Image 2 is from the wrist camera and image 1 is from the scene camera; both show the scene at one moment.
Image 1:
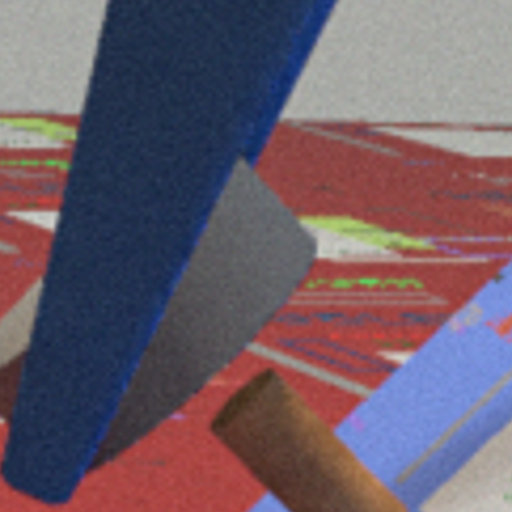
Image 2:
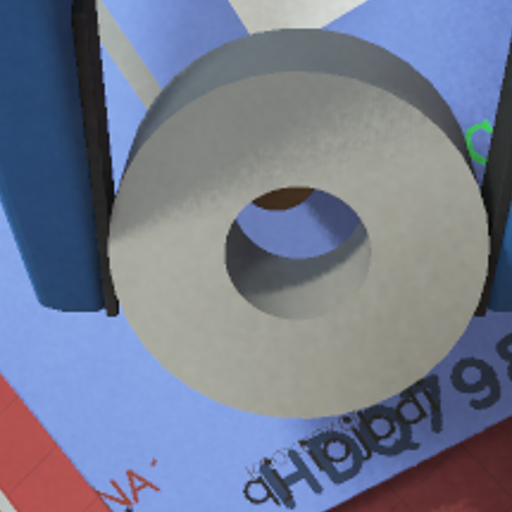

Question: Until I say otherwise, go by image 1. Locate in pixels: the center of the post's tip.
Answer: [241, 399]
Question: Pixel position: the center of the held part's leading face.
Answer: [188, 360]
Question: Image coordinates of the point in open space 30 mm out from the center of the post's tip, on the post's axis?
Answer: [26, 177]
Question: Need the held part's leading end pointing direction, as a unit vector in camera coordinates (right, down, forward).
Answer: [0.67, 0.73, 0.14]
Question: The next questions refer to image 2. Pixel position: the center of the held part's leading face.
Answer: [298, 197]
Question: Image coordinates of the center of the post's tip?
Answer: [277, 172]
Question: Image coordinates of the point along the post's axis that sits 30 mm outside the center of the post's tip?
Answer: [284, 305]
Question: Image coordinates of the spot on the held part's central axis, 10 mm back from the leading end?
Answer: [297, 239]
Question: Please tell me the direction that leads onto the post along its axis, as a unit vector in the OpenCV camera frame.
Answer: [0.00, -0.44, 0.90]
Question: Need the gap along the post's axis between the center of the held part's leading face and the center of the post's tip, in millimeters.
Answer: 7
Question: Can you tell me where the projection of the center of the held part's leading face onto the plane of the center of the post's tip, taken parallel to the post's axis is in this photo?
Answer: [296, 171]
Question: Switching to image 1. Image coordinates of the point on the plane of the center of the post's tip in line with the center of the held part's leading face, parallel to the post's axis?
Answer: [235, 409]
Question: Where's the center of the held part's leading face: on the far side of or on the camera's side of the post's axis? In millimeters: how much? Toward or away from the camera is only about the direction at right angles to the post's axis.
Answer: 2 mm to the camera's side
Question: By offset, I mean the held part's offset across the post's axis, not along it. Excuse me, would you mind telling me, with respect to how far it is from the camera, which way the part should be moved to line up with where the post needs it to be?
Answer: Farther from the camera
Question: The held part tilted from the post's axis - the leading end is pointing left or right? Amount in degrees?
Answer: 1° left
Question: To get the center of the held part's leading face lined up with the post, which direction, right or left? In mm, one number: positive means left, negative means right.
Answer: -1
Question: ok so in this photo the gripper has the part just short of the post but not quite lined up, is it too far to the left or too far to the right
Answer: too far to the left
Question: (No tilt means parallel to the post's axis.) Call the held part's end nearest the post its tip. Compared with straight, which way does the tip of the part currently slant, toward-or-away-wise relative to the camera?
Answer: Toward the camera
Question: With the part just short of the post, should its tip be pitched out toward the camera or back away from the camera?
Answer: Back away from the camera
